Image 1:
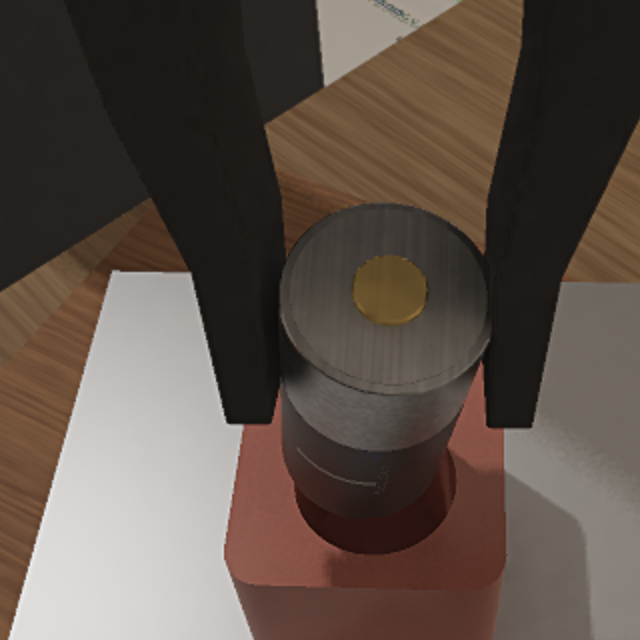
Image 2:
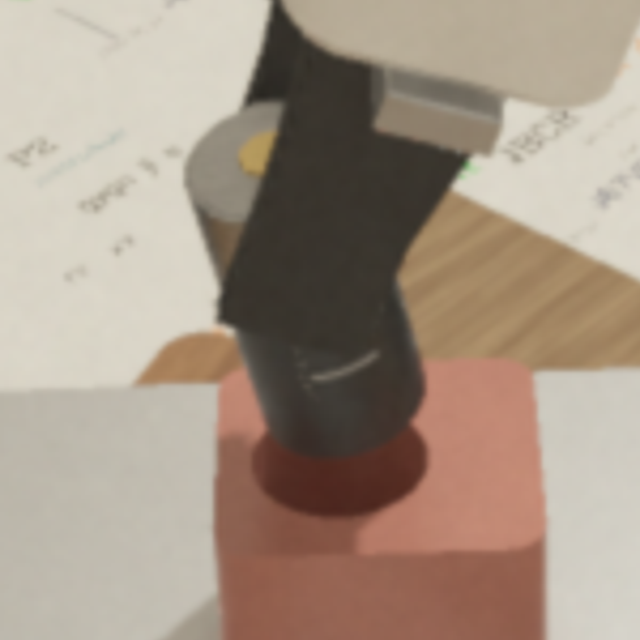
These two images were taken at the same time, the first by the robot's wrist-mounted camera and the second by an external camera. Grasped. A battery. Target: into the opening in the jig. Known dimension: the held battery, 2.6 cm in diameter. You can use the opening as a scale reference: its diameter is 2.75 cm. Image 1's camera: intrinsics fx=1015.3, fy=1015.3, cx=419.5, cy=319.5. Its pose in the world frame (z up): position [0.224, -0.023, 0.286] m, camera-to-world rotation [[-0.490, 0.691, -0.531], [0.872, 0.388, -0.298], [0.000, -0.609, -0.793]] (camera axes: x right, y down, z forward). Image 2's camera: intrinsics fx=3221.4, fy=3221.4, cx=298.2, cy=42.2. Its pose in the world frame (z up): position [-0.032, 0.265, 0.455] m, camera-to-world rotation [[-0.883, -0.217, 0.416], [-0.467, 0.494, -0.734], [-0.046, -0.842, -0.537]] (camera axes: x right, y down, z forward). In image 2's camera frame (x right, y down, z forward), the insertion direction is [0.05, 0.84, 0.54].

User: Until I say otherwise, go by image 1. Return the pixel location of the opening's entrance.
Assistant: (375, 479)

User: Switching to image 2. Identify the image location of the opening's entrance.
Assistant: (340, 459)

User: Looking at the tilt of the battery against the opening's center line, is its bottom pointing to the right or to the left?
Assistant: Right

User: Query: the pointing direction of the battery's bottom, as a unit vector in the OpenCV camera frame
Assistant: [0.22, 0.75, 0.62]

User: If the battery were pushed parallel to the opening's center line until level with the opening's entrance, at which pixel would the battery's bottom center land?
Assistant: (347, 451)

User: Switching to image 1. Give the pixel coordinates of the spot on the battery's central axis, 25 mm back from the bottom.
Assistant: (373, 378)

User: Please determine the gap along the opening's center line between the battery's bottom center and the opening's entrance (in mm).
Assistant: 10.7

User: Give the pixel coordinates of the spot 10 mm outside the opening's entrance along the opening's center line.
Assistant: (373, 449)

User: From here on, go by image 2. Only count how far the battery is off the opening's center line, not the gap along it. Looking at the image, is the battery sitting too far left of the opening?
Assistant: No

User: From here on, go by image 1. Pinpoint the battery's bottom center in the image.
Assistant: (362, 440)

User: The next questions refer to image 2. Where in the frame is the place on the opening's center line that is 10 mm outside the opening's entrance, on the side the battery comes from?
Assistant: (337, 408)

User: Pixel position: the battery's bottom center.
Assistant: (344, 397)

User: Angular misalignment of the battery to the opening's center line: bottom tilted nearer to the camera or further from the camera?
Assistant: Further

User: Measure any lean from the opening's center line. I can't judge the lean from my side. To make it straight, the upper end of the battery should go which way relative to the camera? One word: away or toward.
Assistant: away

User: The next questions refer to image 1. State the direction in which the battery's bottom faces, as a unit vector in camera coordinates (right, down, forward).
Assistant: [-0.11, 0.45, 0.88]

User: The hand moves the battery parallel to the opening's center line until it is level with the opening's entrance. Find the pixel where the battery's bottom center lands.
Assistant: (365, 473)

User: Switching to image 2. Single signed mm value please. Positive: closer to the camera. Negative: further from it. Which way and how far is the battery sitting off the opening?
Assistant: -1.7
